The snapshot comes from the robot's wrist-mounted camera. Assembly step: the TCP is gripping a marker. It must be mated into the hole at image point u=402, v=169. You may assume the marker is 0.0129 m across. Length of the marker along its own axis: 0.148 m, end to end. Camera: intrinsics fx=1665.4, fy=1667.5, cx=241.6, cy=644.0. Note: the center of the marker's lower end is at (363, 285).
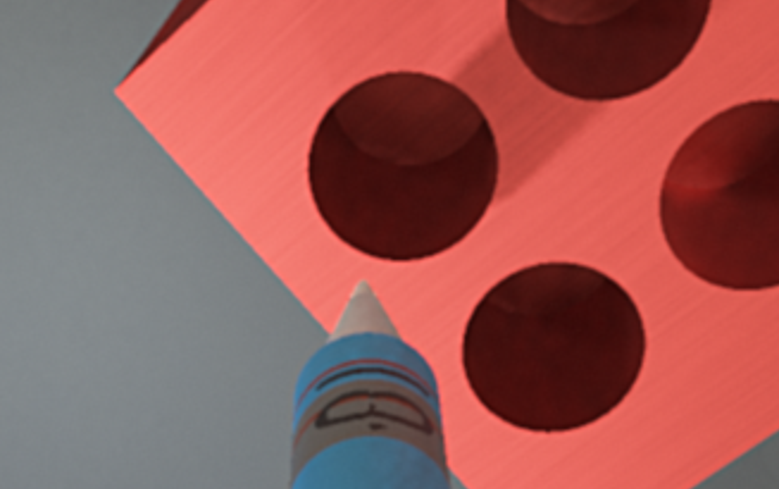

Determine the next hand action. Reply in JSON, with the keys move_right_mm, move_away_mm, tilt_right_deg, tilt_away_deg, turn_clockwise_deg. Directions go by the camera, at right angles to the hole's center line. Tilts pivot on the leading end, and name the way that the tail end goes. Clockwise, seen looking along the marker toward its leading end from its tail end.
{"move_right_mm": 2.5, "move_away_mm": -9.6, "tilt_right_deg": -4, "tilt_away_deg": -2, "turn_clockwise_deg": 0}
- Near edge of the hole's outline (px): (414, 71)
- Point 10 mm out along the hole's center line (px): (399, 198)
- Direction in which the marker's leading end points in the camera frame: [0.05, -0.56, 0.83]

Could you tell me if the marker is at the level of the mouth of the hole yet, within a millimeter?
No
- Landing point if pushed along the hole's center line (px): (367, 256)
